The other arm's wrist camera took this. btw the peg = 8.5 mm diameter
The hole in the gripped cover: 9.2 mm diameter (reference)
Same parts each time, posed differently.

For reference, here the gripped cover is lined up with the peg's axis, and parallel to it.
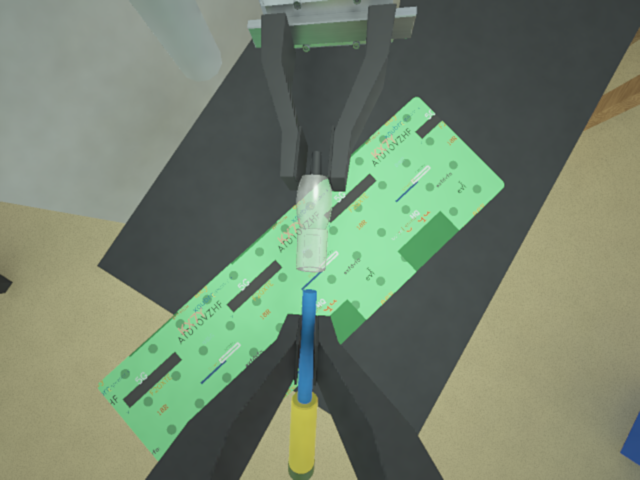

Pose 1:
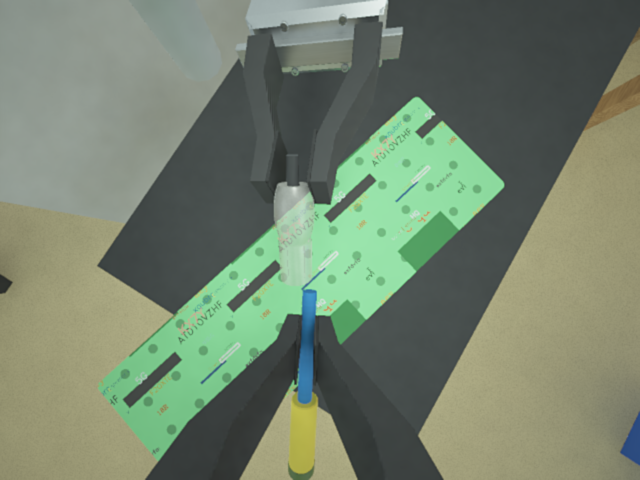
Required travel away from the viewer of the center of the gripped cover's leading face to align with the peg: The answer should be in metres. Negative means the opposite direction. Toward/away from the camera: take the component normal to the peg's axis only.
0.0024
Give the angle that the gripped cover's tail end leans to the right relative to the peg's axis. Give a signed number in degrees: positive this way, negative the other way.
-3
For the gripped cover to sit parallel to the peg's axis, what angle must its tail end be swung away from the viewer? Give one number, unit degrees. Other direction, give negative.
20
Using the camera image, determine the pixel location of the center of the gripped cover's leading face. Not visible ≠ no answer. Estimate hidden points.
[296, 277]

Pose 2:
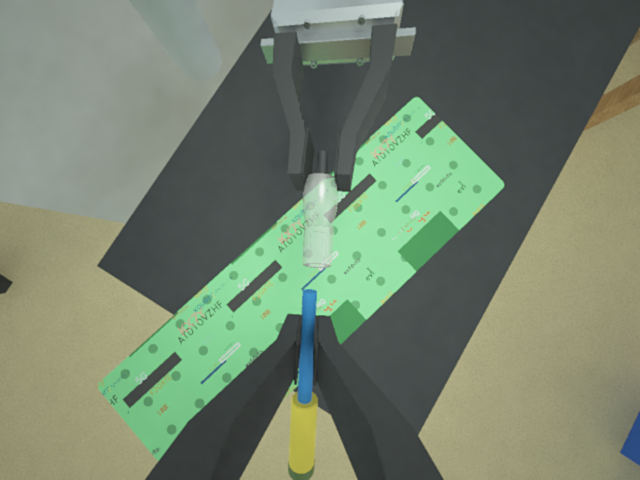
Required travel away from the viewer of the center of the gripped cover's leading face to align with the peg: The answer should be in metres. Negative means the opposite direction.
-0.0040
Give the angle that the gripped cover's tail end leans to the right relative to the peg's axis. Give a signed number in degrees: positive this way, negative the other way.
0
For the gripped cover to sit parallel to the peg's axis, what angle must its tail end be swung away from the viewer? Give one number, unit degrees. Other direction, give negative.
0
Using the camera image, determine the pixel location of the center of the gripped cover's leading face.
[316, 265]

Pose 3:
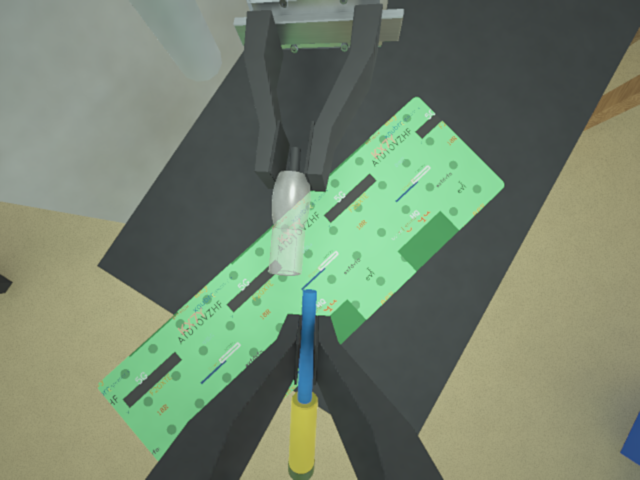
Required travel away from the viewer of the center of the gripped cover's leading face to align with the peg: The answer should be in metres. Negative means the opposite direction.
0.0090
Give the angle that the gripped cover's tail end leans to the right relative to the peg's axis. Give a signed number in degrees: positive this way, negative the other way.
2
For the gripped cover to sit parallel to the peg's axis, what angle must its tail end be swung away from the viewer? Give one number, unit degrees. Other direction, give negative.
-3
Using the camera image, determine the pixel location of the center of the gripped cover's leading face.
[285, 272]

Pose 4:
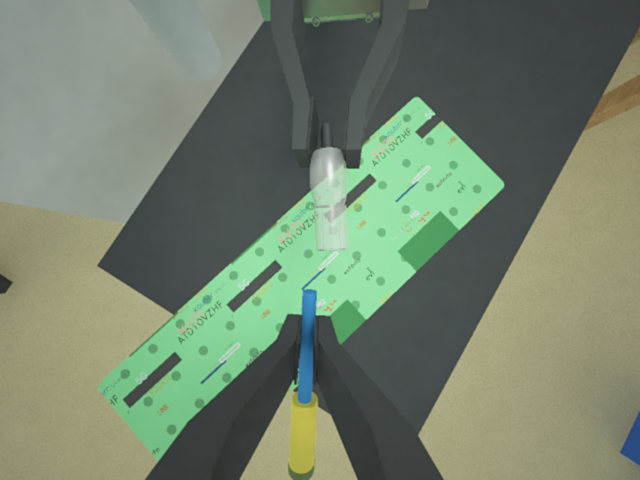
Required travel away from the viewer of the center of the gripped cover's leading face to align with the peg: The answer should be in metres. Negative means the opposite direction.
0.0063
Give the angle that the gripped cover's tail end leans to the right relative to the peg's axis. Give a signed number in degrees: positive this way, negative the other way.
-6
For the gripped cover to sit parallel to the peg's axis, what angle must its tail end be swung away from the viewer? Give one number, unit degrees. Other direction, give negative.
-1
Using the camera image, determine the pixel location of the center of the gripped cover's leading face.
[332, 249]

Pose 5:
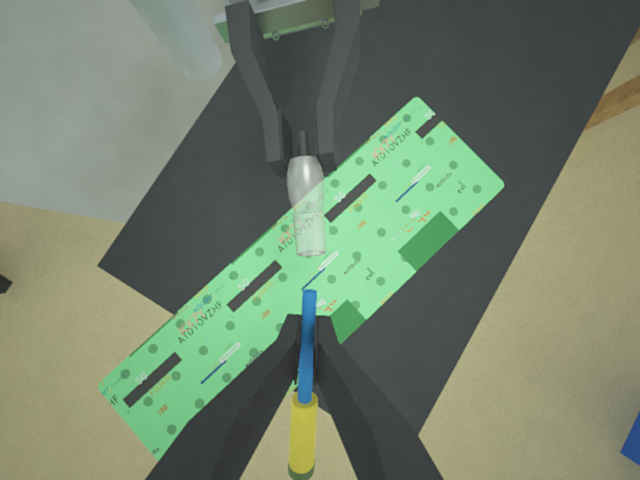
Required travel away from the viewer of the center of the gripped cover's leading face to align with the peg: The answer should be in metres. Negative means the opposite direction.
-0.0001
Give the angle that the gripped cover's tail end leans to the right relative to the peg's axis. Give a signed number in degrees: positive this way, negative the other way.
-7
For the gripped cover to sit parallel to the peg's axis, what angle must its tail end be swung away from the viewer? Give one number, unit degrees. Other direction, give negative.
5
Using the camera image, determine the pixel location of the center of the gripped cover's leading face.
[311, 253]

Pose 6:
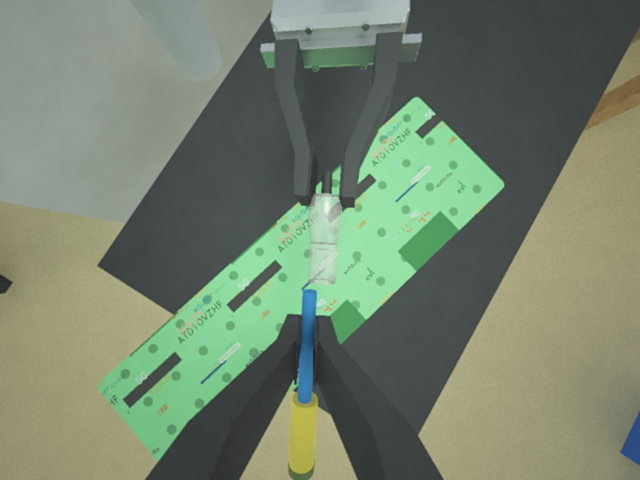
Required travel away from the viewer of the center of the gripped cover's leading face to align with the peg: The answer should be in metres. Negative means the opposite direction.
-0.0068
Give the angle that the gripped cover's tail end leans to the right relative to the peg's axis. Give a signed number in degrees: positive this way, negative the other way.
0
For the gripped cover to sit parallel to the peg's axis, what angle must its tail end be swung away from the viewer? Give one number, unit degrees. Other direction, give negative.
0
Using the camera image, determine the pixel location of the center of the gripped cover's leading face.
[321, 281]

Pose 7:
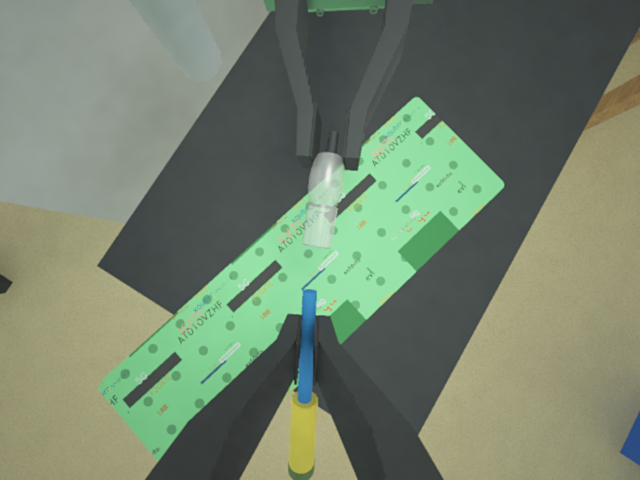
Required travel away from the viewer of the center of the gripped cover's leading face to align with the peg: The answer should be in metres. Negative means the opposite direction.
-0.0025
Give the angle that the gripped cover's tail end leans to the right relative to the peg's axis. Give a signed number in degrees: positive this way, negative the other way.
6
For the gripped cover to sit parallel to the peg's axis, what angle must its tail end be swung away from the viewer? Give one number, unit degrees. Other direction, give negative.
-2
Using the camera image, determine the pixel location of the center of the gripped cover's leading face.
[316, 246]
